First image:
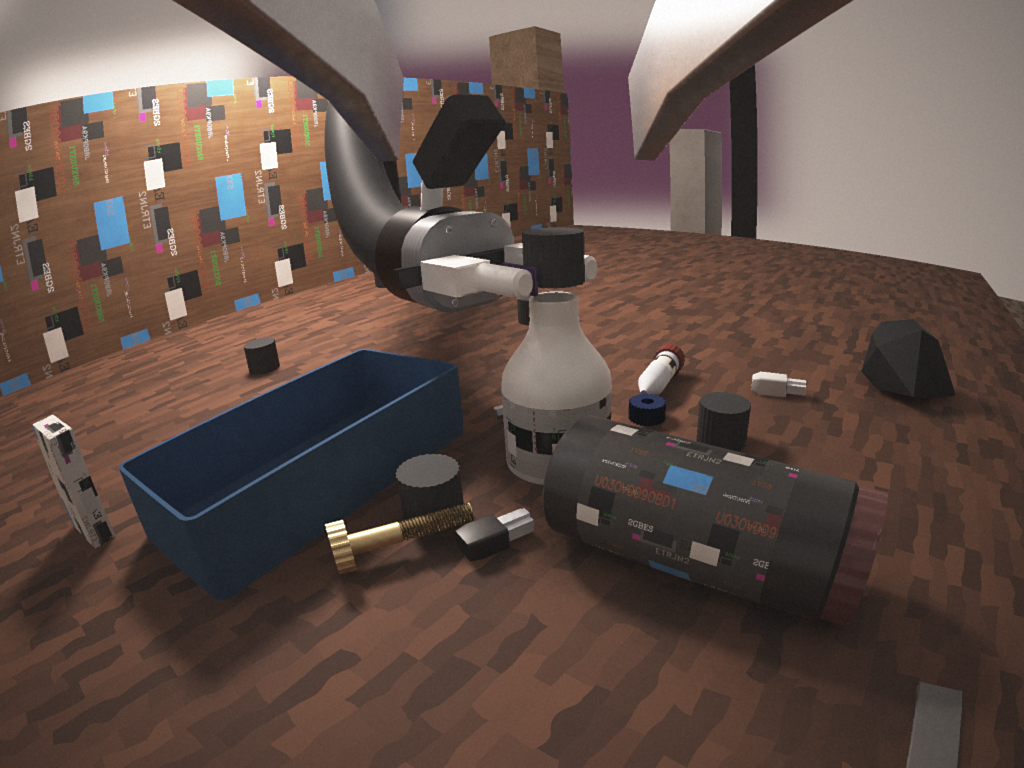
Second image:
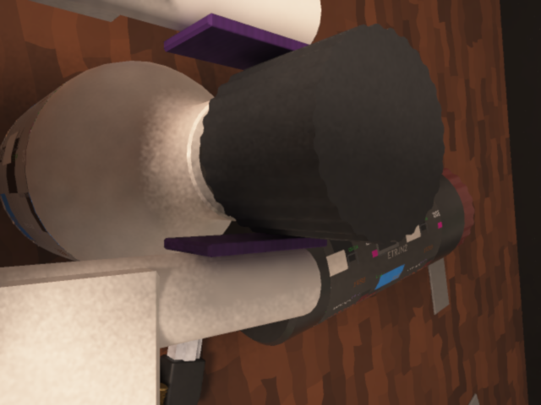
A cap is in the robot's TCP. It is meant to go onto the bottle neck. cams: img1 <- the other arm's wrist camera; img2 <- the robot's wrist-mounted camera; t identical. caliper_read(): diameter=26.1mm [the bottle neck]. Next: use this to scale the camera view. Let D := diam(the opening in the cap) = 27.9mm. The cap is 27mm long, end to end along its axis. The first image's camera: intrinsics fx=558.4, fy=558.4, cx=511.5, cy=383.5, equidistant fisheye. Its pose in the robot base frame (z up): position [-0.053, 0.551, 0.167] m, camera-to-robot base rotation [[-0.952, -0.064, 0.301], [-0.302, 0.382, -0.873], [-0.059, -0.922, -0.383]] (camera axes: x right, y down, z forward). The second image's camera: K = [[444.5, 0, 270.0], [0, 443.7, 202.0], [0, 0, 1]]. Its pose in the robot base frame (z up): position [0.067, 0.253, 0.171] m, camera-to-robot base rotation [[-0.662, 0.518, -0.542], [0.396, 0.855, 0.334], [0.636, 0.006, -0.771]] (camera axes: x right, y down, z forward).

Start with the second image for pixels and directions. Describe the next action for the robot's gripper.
It's lined up and straight, so push it straight on.
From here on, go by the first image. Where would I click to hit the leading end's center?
[554, 281]
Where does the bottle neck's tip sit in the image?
[553, 296]
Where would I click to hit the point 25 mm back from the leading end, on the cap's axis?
[553, 234]
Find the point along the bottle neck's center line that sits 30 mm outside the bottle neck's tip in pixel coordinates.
[551, 240]
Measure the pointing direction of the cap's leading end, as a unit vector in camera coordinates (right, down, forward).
[0.05, 0.92, 0.39]
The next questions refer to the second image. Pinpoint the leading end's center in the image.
[271, 151]
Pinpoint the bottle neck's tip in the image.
[244, 158]
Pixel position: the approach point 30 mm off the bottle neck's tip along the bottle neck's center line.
[359, 144]
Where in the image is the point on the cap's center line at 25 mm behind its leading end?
[379, 136]
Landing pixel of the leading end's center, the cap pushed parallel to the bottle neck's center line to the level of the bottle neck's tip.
[246, 154]
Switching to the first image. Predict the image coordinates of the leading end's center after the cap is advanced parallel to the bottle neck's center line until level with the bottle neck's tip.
[555, 296]
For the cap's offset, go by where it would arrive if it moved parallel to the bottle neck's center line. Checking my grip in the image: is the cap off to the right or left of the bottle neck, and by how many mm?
Right, 0.9 mm
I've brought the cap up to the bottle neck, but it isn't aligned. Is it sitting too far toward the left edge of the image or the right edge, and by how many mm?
The right edge, 0.9 mm
